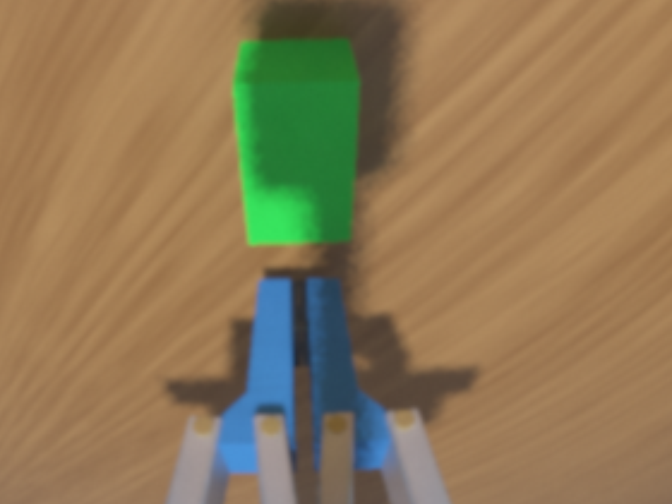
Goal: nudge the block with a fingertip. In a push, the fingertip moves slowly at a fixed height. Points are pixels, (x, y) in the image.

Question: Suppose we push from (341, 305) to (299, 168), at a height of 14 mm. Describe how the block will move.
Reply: It slides along with almost no turn.

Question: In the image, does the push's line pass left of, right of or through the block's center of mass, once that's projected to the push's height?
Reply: Through it

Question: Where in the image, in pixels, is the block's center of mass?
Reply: (297, 144)

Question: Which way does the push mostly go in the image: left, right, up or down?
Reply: up
